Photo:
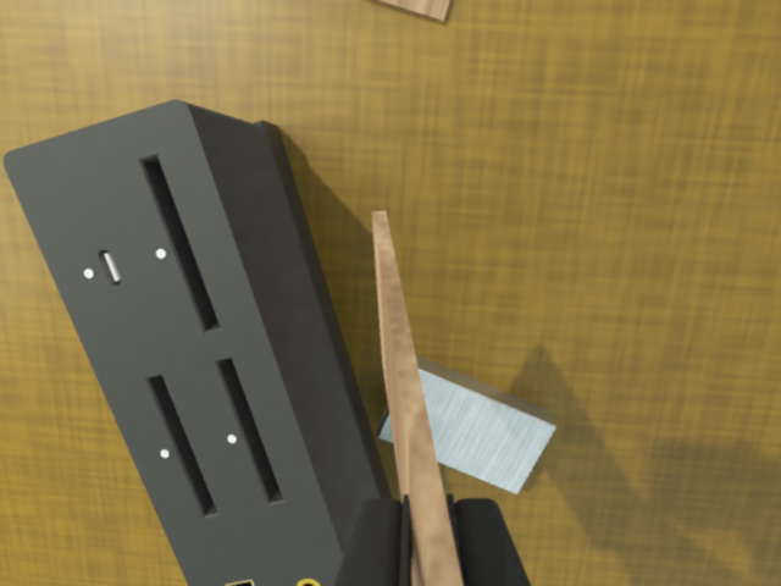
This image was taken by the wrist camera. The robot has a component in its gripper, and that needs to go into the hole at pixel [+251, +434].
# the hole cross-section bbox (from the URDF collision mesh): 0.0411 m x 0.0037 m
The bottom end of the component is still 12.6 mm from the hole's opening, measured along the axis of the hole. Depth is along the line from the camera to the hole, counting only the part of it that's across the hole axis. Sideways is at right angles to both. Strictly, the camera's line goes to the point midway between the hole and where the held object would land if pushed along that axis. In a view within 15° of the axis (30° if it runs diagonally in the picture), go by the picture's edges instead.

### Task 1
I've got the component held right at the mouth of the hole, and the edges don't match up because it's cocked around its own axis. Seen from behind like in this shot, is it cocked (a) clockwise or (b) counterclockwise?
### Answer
a
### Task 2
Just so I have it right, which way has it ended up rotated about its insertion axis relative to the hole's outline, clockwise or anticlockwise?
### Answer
Clockwise
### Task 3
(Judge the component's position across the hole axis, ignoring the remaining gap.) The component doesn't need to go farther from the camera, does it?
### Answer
Yes, it does.
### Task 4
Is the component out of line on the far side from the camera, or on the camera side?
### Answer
On the camera side, 52.0 mm.
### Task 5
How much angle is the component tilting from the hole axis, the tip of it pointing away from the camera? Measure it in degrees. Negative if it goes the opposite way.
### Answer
-21
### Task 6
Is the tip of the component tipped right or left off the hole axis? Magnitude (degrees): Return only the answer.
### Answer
left, 22°
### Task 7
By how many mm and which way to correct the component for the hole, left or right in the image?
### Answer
11.1 mm left
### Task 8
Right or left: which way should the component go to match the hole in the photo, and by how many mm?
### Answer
Left, 11.1 mm
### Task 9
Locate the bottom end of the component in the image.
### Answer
(383, 294)
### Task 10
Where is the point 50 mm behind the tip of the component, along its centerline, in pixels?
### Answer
(426, 561)
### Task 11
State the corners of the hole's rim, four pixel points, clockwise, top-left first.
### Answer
(216, 362), (230, 358), (283, 501), (269, 503)
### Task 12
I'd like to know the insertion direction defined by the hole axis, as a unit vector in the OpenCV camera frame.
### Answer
[0.05, -0.24, 0.97]
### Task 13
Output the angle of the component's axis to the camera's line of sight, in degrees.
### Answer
43°
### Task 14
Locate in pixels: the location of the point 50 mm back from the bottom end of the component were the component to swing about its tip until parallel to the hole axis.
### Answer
(349, 415)
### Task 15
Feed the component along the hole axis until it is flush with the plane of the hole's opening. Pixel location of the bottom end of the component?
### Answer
(387, 280)
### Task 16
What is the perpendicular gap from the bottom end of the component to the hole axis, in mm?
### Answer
53.1 mm
